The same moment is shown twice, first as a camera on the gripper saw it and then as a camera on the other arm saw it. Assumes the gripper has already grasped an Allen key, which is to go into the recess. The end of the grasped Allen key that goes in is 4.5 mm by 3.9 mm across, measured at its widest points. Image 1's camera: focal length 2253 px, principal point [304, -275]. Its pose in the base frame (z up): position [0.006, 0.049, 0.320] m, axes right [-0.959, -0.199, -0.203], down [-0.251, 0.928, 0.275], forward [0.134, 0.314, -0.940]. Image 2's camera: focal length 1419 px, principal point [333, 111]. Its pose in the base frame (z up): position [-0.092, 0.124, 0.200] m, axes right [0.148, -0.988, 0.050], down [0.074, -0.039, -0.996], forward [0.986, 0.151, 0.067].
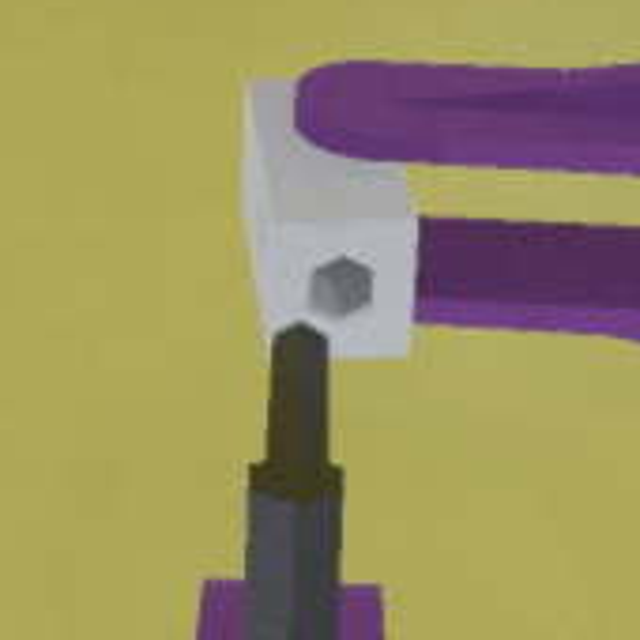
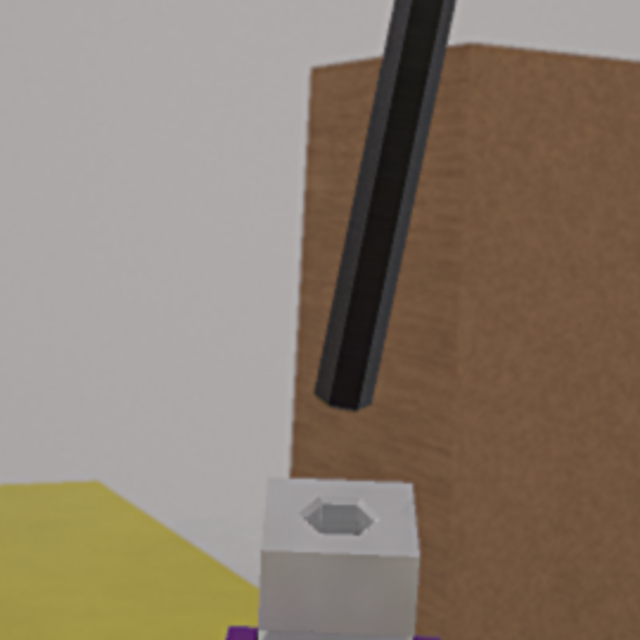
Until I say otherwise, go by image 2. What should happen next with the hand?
Swing the Allen key's back end 9° left and 8° toward the camera, pivoting on its tip. Shift the Allen key 3.9 mm toward the camera. Then slide it straight in.
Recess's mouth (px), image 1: [342, 289]
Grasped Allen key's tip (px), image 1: [300, 349]
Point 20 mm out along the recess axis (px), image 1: [382, 457]
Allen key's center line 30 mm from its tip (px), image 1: [292, 574]
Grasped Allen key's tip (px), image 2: [341, 402]
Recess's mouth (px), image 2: [340, 515]
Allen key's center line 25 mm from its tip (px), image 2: [408, 81]
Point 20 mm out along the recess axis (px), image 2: [353, 262]
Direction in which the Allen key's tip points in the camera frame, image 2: [-0.20, 0.97, 0.11]
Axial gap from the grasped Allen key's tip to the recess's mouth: 7.3 mm
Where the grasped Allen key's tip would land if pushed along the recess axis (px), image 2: [337, 488]
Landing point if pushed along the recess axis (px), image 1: [289, 293]

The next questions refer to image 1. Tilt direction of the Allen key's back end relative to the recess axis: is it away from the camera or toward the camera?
Toward

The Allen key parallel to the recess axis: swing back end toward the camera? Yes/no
No
